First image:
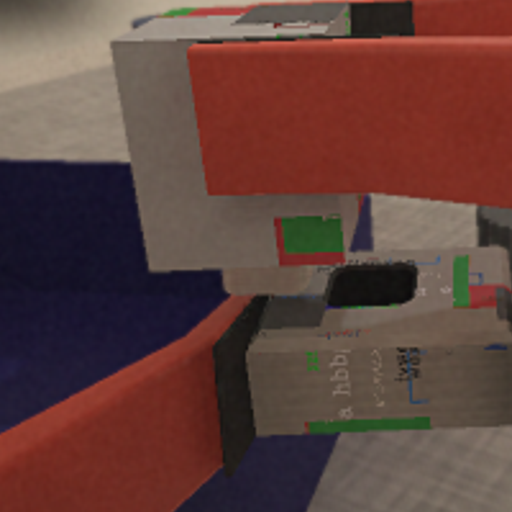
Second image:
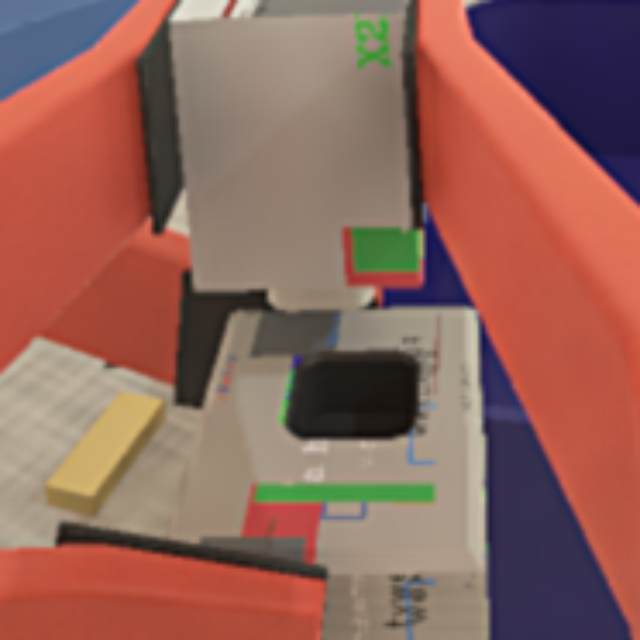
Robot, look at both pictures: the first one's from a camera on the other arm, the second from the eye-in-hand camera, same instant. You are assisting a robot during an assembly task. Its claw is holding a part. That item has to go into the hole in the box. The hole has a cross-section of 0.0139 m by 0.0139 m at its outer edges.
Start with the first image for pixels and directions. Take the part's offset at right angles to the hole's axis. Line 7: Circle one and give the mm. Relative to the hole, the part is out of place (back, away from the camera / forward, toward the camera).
Forward, toward the camera, 1.9 mm
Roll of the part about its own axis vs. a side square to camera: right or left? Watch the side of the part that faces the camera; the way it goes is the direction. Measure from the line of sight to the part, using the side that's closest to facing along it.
left
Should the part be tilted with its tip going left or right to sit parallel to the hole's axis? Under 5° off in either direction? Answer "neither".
neither
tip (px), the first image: (272, 275)
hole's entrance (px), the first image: (371, 284)
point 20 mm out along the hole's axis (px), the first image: (362, 172)
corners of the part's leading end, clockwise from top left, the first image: (242, 260), (317, 257), (305, 292), (223, 296)
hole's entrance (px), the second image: (354, 392)
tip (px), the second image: (324, 280)
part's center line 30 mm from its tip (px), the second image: (309, 60)
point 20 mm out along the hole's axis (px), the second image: (343, 235)
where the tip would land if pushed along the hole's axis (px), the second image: (327, 312)
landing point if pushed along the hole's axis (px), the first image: (275, 301)
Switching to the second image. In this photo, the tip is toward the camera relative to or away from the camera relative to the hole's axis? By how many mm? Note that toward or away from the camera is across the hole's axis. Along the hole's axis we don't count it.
away, 15.7 mm
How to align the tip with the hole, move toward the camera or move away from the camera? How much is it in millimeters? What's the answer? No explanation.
toward, 15.7 mm
